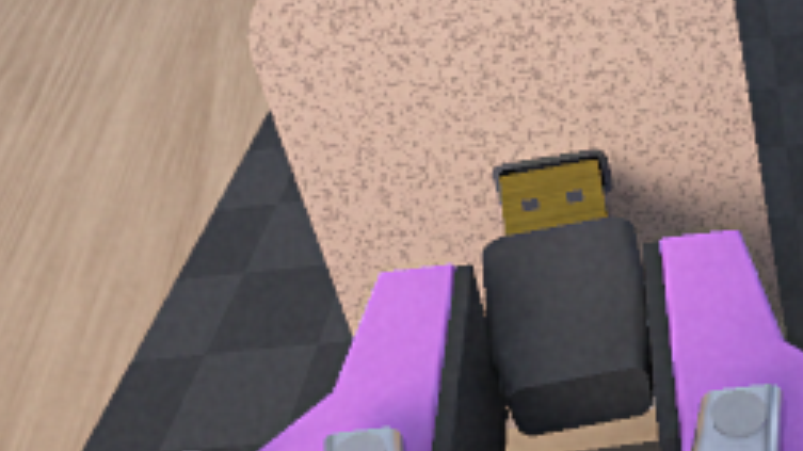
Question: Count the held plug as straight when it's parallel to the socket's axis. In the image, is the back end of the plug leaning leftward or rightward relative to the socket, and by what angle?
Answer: Rightward, 7°
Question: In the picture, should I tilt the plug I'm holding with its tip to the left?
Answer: No
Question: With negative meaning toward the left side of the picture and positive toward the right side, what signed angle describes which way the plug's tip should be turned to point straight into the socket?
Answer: +7°
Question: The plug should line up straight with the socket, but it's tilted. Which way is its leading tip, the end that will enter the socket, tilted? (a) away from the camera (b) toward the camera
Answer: b
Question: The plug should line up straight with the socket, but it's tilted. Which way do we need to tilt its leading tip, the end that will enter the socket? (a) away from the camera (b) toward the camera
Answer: a
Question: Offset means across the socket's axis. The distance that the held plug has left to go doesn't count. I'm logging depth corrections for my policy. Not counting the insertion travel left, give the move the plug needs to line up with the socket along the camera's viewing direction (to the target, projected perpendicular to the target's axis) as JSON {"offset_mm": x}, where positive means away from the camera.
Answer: {"offset_mm": 1}
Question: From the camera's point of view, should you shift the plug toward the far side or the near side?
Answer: The far side
